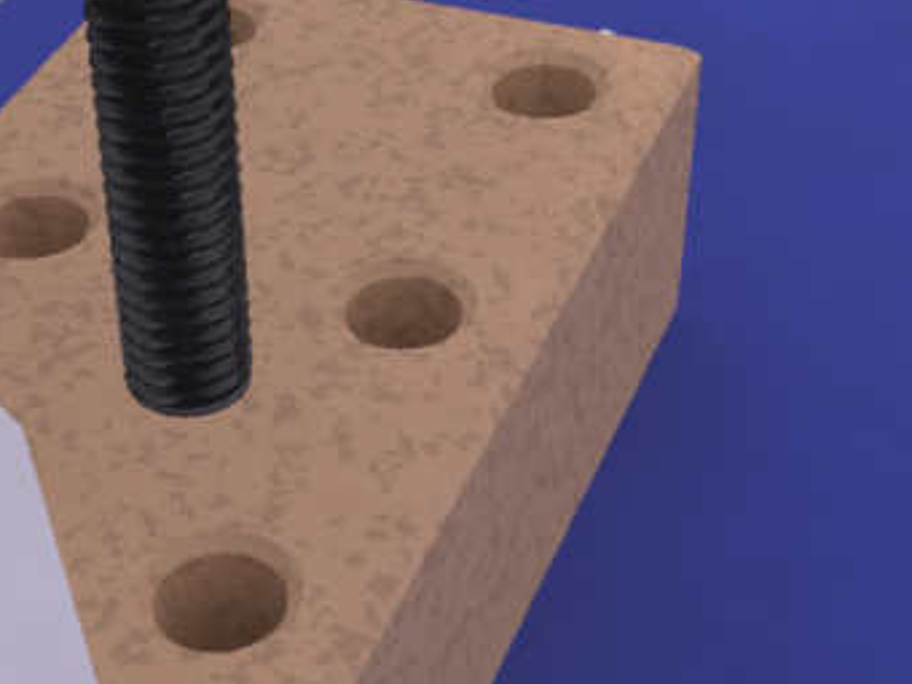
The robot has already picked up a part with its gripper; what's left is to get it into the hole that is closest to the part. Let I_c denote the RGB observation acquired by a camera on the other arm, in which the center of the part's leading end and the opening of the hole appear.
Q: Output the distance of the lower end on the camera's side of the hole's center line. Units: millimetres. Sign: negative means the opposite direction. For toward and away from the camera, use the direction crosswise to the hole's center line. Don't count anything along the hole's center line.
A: -2
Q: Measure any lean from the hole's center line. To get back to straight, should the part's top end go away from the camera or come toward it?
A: Toward
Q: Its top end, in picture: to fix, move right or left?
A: left
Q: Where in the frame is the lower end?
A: (189, 380)
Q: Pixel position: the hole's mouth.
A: (218, 590)
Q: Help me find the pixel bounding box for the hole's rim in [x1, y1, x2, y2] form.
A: [150, 541, 287, 641]
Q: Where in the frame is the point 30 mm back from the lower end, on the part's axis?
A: (158, 25)
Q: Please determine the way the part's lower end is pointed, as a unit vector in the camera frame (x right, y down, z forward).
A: [0.04, 0.73, 0.68]
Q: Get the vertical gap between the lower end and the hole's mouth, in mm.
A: 21 mm
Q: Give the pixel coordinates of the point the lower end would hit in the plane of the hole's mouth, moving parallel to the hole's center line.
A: (212, 571)
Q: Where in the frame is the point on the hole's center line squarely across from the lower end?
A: (195, 399)
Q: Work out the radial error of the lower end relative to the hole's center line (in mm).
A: 2 mm
